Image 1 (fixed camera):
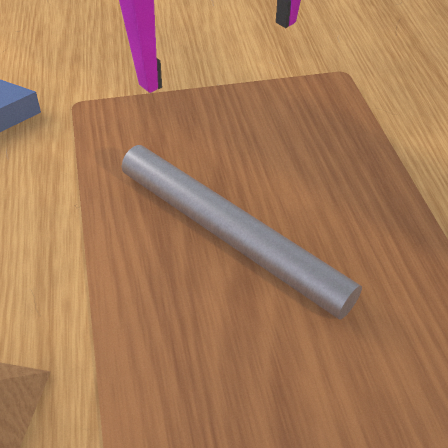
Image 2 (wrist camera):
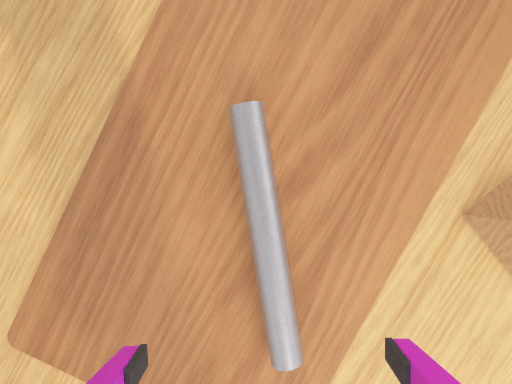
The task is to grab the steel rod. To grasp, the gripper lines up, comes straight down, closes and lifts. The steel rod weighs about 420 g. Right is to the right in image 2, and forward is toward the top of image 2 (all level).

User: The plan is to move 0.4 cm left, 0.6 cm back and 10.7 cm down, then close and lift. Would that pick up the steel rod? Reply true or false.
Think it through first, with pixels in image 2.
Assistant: Open fingertips: [196, 268] and [315, 264]
Their height above the table: 0.7 cm
Way in: clear.
The fingers overlap it by 1.4 cm from their tips.
Width at the pads: 2.0 cm
Once gripped, the pads press on it head-on.
Weight: about 420 g
Center of mass: [266, 237], 2.0 cm horizontally from the middle of where it's gripped
The pads can hold that.
Answer: true
